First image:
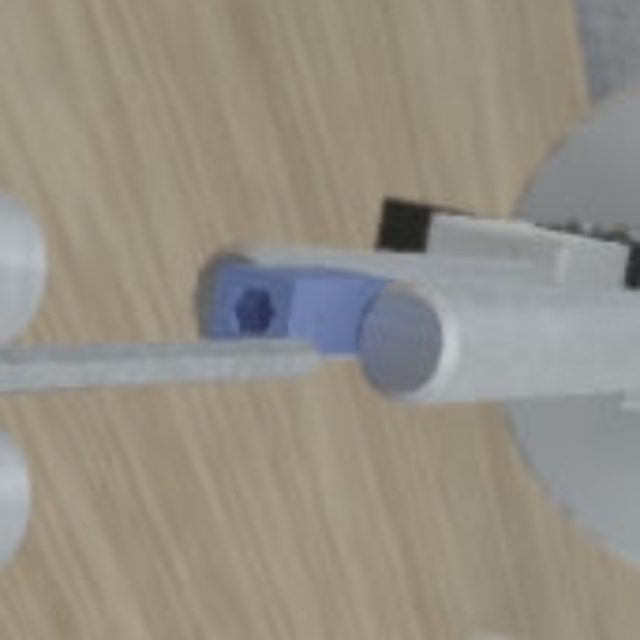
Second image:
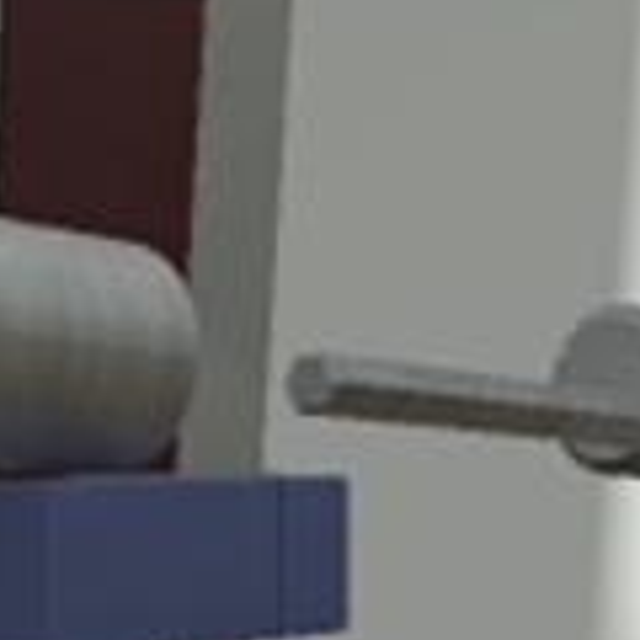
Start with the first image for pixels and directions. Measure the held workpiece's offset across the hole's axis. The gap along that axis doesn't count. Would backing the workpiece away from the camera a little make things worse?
No
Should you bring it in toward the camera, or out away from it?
Out away from it
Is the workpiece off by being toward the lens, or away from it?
Toward the lens, 8.8 mm.
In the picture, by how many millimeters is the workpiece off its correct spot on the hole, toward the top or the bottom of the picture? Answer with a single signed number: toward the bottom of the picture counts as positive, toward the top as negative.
+4.8 mm
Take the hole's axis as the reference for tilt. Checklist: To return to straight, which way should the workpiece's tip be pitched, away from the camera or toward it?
The tip should be pitched 3° away from the camera.
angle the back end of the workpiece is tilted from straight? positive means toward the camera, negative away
-3°
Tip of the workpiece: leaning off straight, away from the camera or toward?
Toward
